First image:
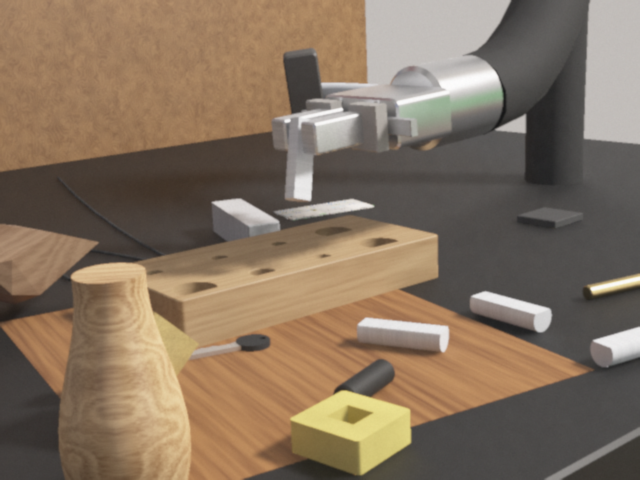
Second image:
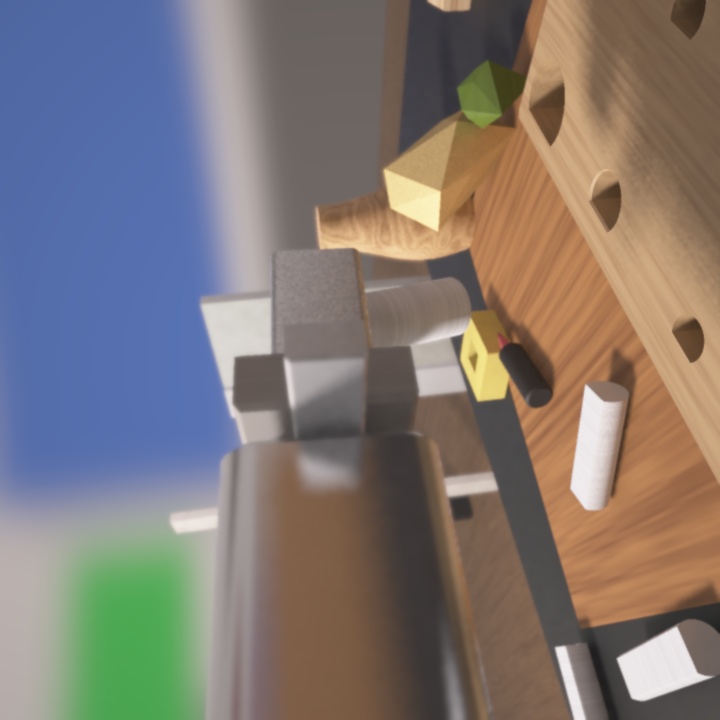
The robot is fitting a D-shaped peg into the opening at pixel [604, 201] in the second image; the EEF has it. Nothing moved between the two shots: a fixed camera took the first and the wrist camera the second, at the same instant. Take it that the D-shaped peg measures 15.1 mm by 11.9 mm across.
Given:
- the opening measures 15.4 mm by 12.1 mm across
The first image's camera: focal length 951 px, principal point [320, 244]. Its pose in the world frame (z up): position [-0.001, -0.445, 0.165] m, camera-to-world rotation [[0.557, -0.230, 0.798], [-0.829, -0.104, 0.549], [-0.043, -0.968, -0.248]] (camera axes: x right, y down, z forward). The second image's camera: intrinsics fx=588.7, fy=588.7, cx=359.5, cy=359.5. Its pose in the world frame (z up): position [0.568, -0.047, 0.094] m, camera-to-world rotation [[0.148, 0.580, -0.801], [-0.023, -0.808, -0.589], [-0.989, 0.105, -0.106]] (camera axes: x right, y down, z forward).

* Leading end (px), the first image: [297, 199]
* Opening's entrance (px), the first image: [261, 271]
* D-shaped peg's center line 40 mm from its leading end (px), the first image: [301, 132]
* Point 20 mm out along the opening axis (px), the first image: [259, 239]
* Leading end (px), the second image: [452, 306]
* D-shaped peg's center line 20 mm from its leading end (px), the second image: [386, 320]
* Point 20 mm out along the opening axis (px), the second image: [531, 207]
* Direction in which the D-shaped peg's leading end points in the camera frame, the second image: [0.88, -0.21, 0.43]
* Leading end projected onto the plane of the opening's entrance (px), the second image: [609, 291]
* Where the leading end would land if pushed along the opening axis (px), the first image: [301, 270]
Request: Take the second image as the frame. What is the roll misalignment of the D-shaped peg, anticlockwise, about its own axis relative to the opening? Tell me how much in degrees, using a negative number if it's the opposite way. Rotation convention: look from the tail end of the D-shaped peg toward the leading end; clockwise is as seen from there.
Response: 2
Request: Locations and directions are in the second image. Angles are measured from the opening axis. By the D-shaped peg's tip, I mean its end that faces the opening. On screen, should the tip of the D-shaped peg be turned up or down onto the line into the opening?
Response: down
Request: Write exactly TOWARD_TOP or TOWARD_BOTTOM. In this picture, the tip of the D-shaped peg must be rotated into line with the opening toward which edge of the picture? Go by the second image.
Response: TOWARD_BOTTOM
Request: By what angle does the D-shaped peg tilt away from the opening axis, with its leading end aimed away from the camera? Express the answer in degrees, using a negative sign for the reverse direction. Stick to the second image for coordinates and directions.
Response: 20
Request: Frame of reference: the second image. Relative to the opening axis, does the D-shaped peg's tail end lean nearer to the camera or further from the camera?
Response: Nearer
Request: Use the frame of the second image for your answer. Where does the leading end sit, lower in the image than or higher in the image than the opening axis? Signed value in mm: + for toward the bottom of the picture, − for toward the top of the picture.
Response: 23.6
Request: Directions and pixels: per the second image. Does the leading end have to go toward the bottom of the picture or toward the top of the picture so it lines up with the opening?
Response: Up
